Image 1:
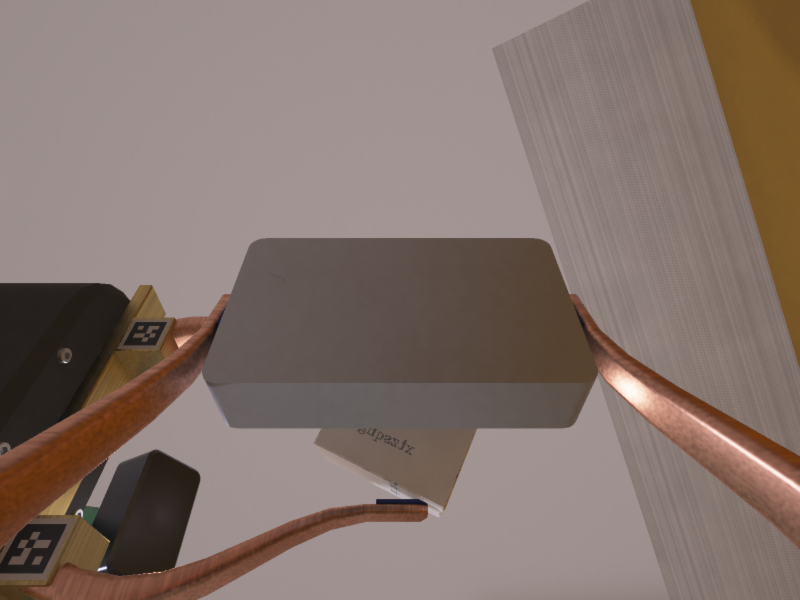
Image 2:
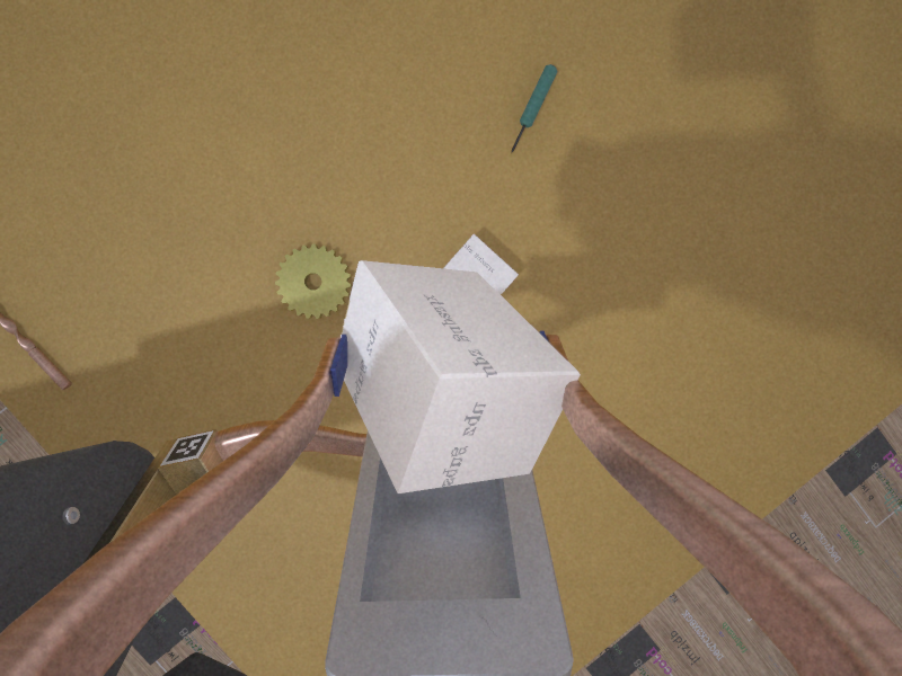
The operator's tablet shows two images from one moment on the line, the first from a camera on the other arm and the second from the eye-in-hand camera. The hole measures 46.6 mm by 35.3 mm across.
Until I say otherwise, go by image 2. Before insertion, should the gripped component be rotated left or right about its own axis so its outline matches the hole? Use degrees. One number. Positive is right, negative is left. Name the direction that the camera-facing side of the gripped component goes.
-26
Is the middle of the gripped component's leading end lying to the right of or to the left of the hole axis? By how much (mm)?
left, 2.7 mm
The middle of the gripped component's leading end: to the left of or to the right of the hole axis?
left
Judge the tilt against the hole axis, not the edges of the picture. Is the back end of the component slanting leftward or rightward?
It slants rightward.
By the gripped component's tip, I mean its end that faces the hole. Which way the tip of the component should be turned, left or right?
It should be turned to the right.
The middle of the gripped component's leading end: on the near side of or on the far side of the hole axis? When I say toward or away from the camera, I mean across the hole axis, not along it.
far side
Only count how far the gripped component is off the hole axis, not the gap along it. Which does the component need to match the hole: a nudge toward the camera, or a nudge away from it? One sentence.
It needs a nudge toward the camera.
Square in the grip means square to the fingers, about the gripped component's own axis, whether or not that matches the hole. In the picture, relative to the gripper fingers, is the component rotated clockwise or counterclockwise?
It's rotated counterclockwise.
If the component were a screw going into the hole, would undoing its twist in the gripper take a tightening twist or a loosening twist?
It would take a tightening twist of 26 degrees.
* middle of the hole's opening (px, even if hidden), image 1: [393, 352]
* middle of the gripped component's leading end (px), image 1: [400, 425]
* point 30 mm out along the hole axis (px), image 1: [394, 415]
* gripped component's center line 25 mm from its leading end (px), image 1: [400, 443]
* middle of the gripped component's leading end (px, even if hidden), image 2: [425, 415]
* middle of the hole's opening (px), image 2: [440, 516]
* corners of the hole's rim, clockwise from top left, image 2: [380, 456], [499, 454], [520, 598], [359, 601]
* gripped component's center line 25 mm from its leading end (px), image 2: [458, 324]
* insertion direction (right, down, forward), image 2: [0.01, 0.87, 0.49]
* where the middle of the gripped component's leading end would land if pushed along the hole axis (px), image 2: [429, 511]
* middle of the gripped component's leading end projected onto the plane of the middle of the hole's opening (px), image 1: [400, 360]
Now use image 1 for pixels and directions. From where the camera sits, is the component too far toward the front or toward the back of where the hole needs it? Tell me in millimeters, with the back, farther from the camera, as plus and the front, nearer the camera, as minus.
-2.8 mm
